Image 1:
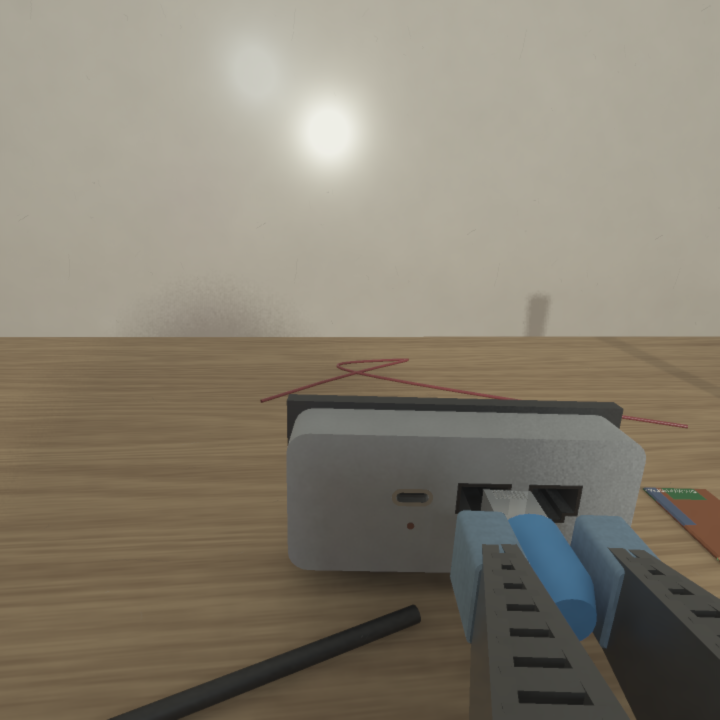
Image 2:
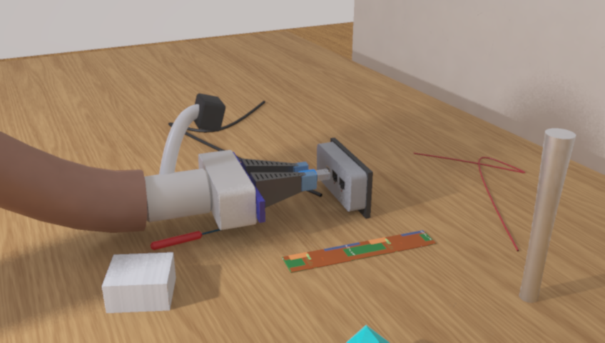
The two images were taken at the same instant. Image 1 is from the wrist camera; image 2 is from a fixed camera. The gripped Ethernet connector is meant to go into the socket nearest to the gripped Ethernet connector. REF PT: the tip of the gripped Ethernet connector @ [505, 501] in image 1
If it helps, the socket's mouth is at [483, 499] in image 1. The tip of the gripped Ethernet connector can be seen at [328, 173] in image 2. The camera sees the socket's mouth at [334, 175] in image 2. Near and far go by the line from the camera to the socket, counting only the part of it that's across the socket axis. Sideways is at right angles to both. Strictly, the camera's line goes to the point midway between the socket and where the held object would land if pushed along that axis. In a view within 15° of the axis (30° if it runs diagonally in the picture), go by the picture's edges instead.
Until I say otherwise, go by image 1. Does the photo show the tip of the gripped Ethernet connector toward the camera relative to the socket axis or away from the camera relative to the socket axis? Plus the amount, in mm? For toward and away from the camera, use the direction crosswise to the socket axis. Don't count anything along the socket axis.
Toward, 2.9 mm
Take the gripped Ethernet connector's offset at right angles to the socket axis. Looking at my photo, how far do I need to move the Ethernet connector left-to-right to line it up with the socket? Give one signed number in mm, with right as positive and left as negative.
-4.7 mm
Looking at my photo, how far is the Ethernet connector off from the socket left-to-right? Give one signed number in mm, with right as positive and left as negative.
+4.7 mm
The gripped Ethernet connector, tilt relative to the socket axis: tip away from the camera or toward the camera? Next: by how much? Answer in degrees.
0°
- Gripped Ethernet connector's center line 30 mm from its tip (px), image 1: [553, 592]
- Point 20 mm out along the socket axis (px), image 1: [506, 548]
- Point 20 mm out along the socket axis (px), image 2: [317, 178]
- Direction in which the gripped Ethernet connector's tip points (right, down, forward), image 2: [0.94, -0.14, 0.31]
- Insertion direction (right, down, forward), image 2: [0.94, -0.14, 0.31]
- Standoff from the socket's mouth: 8.4 mm
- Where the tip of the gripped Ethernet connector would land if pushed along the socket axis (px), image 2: [335, 172]
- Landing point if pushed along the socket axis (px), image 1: [495, 483]
